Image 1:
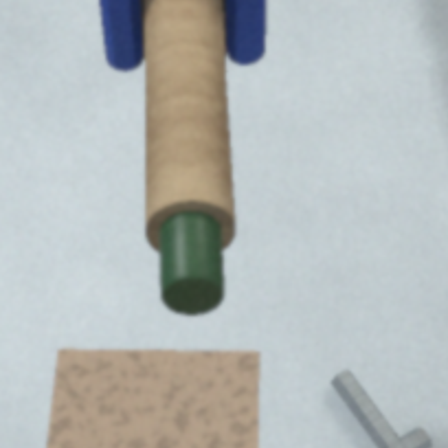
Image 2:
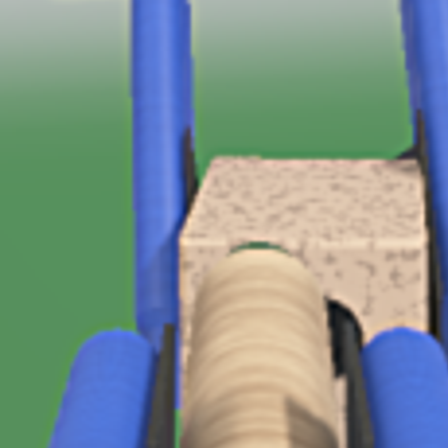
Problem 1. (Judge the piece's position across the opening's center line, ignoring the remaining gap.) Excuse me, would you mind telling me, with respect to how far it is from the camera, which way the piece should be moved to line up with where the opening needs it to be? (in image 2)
Farther from the camera
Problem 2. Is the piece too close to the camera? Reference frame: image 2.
Yes.
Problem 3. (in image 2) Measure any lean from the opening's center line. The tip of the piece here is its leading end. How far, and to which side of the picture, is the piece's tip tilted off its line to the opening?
4° to the left
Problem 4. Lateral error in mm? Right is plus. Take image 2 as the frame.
-6.0 mm
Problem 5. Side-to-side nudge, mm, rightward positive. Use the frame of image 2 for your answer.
6.0 mm
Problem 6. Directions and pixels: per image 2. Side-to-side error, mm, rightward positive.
-6.0 mm
